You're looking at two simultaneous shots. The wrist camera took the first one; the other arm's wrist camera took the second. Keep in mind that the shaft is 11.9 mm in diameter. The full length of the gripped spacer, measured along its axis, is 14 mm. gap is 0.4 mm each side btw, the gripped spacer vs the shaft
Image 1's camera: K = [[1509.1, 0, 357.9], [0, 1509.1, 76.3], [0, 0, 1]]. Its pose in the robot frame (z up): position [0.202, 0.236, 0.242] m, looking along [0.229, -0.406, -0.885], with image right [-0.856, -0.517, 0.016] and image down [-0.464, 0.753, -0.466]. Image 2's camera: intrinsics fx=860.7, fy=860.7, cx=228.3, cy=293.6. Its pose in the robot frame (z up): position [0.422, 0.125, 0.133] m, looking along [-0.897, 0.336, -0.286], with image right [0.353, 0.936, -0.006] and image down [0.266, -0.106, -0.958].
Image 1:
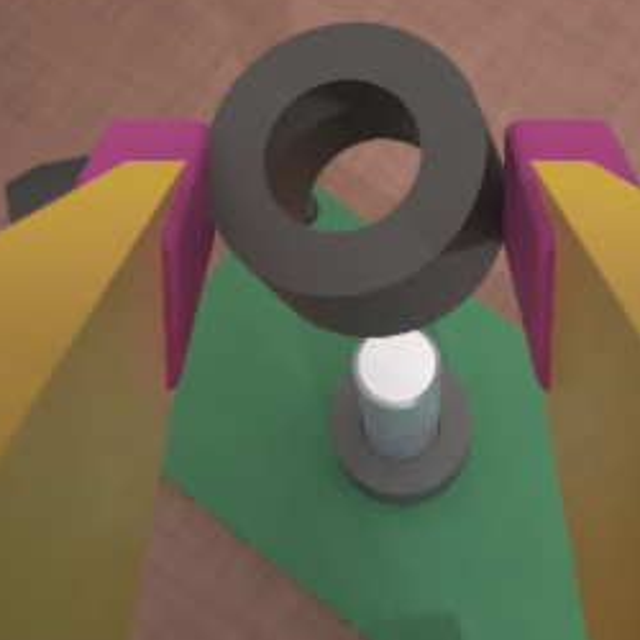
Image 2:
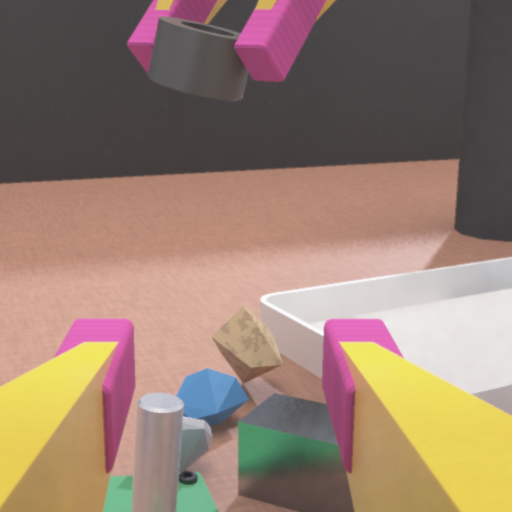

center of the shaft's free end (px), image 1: (397, 363)
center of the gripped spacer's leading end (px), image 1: (378, 208)
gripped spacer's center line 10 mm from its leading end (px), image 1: (351, 169)
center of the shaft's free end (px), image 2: (160, 400)
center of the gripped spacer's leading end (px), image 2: (195, 87)
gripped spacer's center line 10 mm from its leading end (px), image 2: (204, 44)
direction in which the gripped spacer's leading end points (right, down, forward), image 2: [-0.23, 0.90, 0.37]
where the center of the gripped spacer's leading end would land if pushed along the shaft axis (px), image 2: (173, 396)
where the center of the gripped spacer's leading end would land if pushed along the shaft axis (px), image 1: (393, 396)
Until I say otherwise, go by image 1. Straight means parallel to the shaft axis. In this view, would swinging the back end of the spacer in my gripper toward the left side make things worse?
Yes
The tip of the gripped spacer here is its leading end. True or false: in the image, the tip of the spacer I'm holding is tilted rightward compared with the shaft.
True
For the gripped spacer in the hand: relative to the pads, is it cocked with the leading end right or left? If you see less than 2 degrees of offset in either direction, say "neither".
right
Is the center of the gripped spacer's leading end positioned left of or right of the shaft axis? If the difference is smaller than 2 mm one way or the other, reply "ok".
ok
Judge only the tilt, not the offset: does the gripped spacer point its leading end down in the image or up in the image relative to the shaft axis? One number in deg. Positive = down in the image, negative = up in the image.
0
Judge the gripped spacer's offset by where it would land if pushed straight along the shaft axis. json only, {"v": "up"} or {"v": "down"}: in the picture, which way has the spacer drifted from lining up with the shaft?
{"v": "down"}
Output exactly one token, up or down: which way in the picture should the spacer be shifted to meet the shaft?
up
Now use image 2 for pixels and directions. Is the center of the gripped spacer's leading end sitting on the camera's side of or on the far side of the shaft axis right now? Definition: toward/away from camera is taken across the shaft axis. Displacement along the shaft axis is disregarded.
far side
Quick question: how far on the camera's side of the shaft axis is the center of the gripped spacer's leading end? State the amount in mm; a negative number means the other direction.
-3.0
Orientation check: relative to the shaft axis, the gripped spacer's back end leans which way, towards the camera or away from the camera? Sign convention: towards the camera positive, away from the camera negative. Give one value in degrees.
7
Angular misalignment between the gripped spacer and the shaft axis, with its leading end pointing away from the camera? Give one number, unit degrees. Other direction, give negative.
7
